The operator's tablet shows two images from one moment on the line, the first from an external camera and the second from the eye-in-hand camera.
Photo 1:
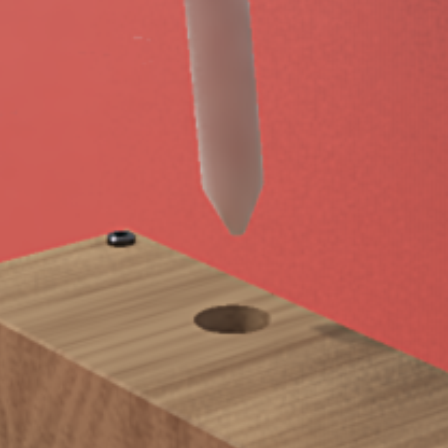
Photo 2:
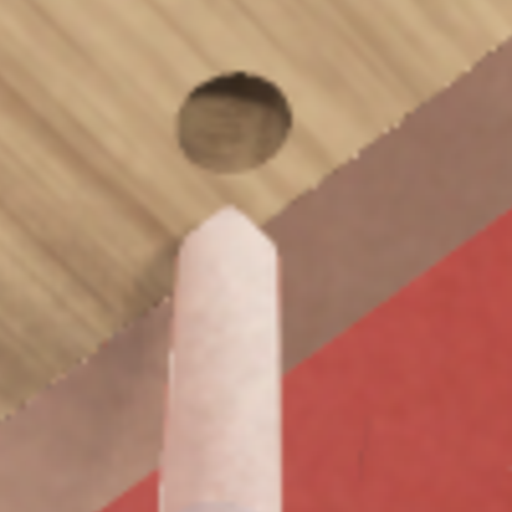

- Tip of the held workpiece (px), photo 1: [237, 232]
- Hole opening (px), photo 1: [232, 319]
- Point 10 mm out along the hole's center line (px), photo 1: [232, 261]
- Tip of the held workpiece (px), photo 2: [229, 217]
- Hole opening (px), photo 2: [233, 123]
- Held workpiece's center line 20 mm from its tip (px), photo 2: [225, 329]
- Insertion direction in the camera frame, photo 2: [-0.12, -0.38, 0.92]
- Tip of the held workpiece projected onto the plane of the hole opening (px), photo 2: [206, 133]
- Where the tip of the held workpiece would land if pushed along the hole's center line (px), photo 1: [238, 326]
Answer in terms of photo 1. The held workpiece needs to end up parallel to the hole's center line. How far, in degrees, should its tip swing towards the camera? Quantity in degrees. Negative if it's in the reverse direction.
10
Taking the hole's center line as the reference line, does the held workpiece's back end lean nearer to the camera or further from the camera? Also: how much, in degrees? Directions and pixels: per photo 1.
10° nearer
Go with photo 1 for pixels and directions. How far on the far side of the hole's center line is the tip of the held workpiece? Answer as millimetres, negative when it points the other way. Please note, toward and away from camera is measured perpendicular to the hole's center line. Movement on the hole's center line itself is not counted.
-3
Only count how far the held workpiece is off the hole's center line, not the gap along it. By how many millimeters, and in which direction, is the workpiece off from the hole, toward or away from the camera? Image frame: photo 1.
3 mm toward the camera
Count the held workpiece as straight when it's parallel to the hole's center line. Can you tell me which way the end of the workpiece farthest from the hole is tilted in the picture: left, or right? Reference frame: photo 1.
Left
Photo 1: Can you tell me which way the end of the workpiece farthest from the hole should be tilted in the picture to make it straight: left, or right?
Right
